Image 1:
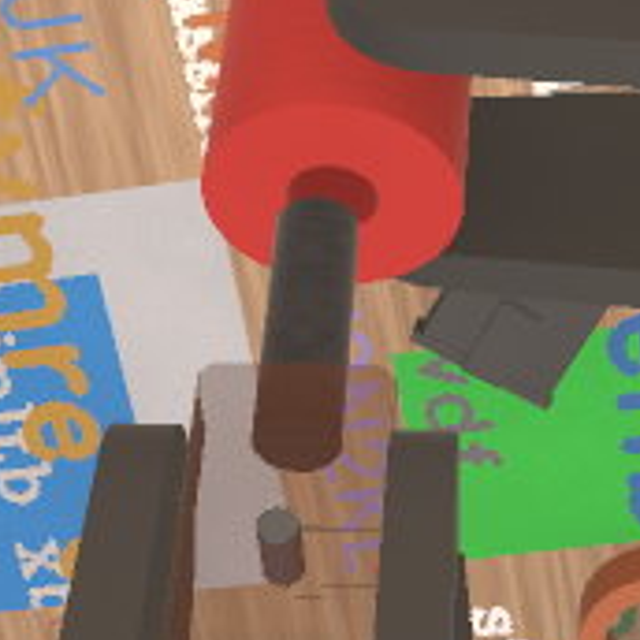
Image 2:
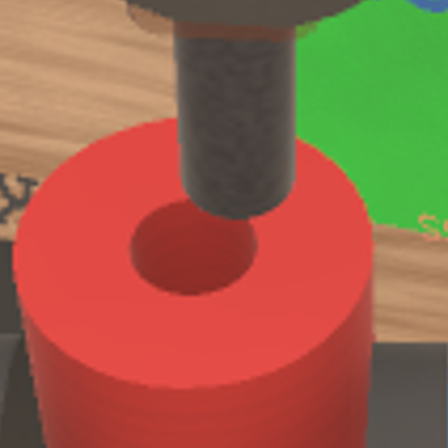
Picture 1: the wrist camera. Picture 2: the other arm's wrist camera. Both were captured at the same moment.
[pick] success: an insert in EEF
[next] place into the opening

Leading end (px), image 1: (317, 224)
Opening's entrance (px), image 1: (332, 198)
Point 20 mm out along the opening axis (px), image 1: (307, 424)
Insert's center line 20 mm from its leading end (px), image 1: (295, 453)
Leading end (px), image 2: (238, 178)
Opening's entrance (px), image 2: (193, 246)
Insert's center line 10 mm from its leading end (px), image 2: (234, 36)
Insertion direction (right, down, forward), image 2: [0.01, 0.60, 0.80]
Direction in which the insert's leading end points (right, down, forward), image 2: [-0.03, 0.58, 0.81]
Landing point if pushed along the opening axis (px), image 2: (242, 241)
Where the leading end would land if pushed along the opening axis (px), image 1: (323, 173)
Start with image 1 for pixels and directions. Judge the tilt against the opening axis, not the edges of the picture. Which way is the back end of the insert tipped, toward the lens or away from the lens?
Toward the lens
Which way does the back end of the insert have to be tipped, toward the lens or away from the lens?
Away from the lens
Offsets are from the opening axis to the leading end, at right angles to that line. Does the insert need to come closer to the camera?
No.
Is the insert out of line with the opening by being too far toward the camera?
Yes
